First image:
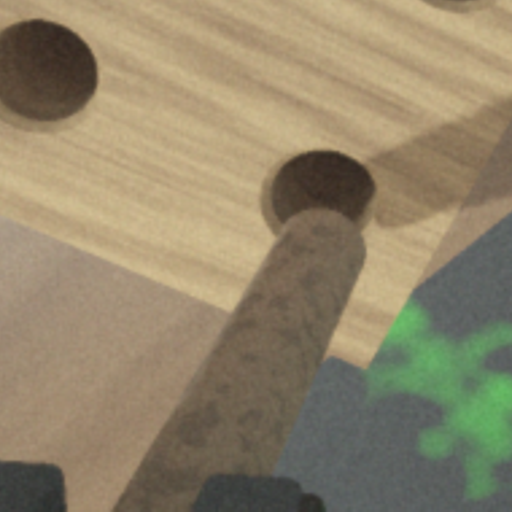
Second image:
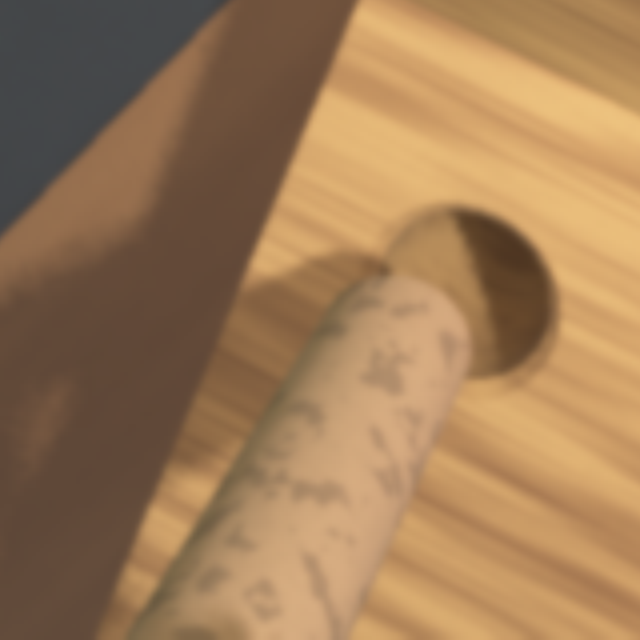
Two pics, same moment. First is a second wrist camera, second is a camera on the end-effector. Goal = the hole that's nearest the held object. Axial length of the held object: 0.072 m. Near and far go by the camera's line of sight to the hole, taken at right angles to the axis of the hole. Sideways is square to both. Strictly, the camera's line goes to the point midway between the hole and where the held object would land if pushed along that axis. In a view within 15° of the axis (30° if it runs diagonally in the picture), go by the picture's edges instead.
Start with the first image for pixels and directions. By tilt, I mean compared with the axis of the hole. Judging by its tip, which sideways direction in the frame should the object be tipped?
Left
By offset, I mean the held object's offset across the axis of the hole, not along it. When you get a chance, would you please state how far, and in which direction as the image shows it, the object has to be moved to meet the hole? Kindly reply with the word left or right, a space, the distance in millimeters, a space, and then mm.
left 1.4 mm
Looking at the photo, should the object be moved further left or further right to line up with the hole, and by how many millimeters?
Further left, 1.4 mm
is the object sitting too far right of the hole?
yes
